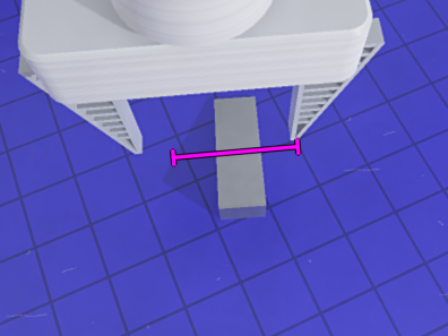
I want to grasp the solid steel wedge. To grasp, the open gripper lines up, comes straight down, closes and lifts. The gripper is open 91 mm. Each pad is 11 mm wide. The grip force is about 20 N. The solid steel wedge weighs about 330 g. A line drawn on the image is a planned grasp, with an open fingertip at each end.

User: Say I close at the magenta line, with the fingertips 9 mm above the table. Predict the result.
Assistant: It's held firmly, and lifts cleanly.
